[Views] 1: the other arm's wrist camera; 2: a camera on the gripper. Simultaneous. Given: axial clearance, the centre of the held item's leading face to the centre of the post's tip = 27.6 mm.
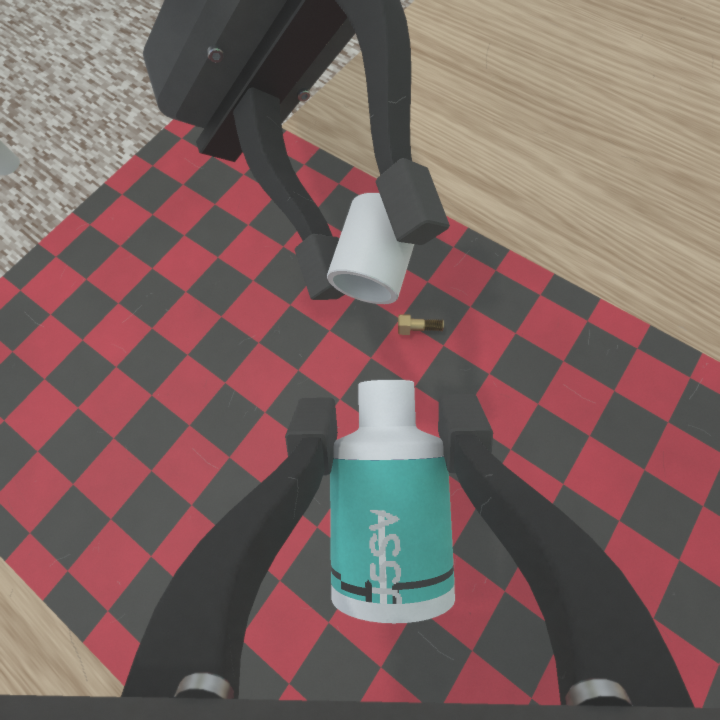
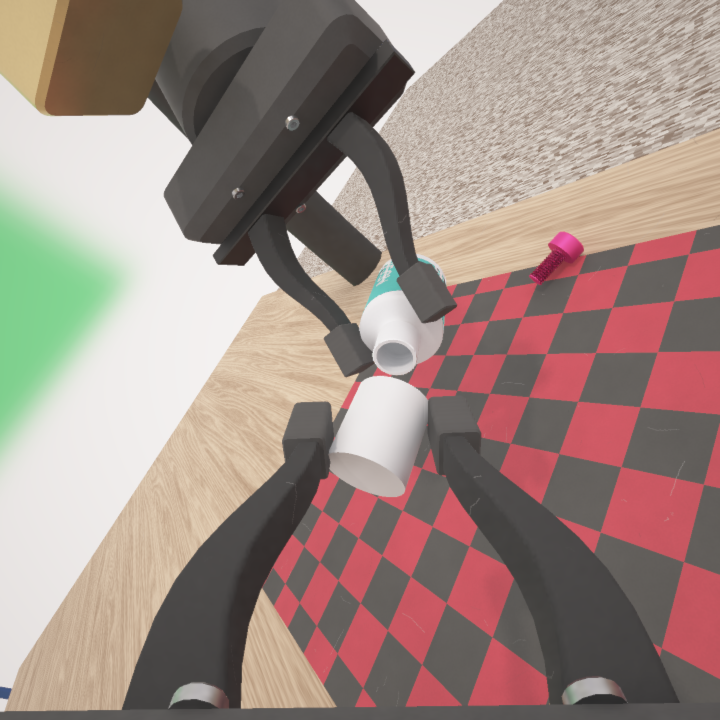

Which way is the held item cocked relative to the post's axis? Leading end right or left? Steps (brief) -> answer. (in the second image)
Leading end at (394, 399)
20 mm back along its center line: (370, 460)
If it were straight, that would be at (383, 452)
The difference has a component of 11.8 px left
At about 3.95 px/mm, that's 11.8 / 3.95 = 3.0 mm
Its rear end leans asin(3.0 / 20) = 9° that way, so its leading end points right
So: right
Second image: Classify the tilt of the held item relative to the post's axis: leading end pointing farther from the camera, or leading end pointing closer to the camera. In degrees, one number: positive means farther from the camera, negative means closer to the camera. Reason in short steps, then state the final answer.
Leading end at (394, 399)
20 mm back along its center line: (370, 460)
If it were straight, that would be at (383, 452)
The difference has a component of 14.4 px farther from the camera
At about 2.59 px/mm, that's 14.4 / 2.59 = 5.6 mm
Its rear end leans asin(5.6 / 20) = 16° that way, so its leading end points closer to the camera
So: -16
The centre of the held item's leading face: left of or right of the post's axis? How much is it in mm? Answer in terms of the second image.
2.8 mm right
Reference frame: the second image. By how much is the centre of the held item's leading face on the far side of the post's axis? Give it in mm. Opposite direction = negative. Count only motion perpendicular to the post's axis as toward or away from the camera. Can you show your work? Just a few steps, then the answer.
The second image: leading end at (394, 399), post at (394, 357)
The first image: leading end at (361, 288), post at (386, 382)
Let g be the gap along the axis, d the offset away from the second image's camera, and s the offset to the right in the second image
s ≈ 2.8 mm
In the second image it looks 11.7 mm out along the axis: 0.59 g + 0.81 d - 0.01 s = 11.7
In the first image it looks 27.6 mm out along the axis: 0.99 g - 0.07 d - 0.08 s = 27.6
Solving: g = 27.7 mm, d = -5.7 mm
So: -5.7
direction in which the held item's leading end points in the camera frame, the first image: [-0.29, 0.94, -0.19]
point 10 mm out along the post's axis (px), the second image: (390, 375)
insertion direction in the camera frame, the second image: [0.20, -0.58, 0.79]
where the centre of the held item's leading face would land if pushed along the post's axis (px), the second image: (405, 346)
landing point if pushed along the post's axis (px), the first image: (364, 383)
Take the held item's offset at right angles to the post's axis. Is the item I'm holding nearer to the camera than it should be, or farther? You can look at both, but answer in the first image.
It's nearer than it should be.
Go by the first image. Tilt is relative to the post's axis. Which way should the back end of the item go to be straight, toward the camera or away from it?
Toward the camera, by 3°.
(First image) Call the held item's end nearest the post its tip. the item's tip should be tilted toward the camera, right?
no
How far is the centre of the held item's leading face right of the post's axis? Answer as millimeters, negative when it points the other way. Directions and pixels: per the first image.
-6.2
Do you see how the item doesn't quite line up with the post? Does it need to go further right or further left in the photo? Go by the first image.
It needs to go further right.
